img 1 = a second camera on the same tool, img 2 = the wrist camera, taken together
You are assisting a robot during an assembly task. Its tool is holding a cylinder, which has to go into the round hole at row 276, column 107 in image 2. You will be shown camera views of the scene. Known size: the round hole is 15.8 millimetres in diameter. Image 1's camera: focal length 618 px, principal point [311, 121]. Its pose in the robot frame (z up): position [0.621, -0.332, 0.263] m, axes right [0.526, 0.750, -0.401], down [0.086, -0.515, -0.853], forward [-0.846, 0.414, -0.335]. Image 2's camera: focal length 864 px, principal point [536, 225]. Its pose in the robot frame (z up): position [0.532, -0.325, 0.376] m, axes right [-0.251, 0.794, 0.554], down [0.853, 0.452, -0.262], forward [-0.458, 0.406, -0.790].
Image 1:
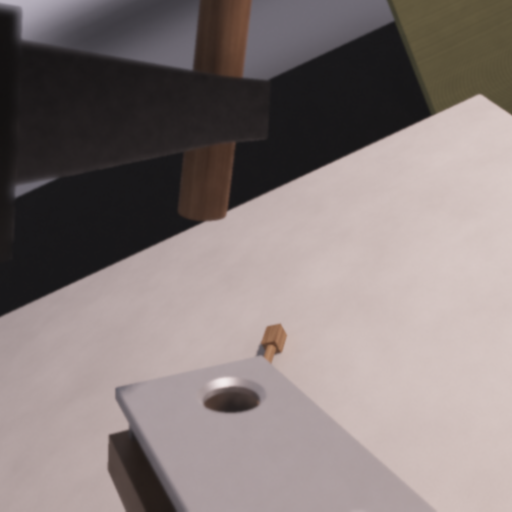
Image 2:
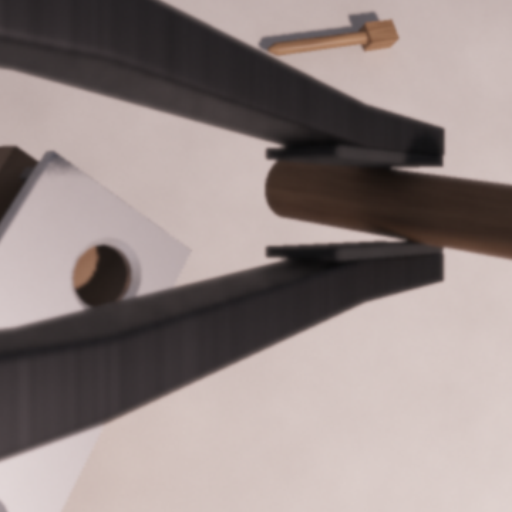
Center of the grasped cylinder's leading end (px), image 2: [289, 186]
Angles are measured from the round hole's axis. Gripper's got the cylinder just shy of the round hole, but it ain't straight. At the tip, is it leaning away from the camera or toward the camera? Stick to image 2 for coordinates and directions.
Away
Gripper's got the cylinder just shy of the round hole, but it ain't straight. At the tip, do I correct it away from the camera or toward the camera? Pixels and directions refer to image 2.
Toward
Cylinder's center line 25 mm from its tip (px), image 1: [211, 132]
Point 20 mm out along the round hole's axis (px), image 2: [164, 280]
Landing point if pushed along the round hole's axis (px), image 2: [155, 188]
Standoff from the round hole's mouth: 45.1 mm
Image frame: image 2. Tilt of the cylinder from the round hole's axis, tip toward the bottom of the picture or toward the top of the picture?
Up
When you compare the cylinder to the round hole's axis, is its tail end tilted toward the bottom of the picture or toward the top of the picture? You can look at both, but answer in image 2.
Down
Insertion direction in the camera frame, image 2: [-0.89, -0.01, 0.46]
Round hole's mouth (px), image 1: [231, 394]
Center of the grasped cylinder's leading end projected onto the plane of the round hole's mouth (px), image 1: [197, 356]
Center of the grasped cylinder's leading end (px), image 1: [202, 212]
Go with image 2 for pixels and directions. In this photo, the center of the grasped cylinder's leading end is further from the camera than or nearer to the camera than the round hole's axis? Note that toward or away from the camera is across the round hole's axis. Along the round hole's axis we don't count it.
Further
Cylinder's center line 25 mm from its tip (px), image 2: [371, 199]
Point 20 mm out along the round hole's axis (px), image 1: [234, 323]
